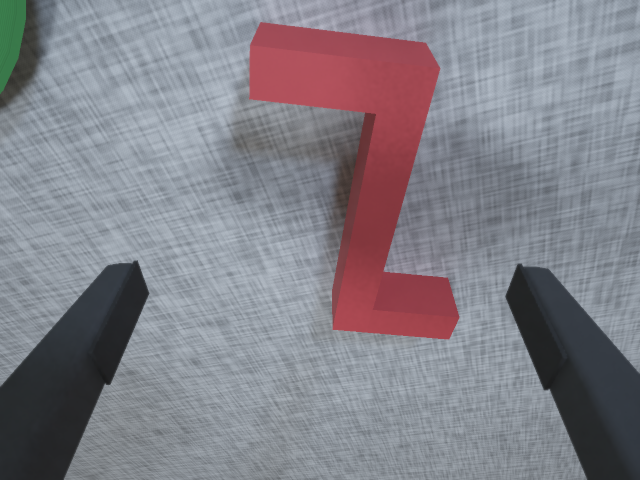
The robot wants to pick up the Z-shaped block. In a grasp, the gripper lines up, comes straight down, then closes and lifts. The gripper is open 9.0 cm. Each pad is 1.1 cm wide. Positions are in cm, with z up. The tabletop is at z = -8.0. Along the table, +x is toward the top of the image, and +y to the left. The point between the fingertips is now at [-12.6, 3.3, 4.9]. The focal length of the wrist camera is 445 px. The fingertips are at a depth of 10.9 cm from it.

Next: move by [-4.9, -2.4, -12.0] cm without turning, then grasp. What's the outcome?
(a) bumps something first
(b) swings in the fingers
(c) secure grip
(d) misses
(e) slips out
c

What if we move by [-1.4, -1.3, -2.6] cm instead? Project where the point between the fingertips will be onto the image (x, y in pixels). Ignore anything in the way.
[369, 251]

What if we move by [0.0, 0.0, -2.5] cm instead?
[326, 218]

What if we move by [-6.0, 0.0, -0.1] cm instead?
[324, 404]

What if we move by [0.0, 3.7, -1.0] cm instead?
[188, 250]
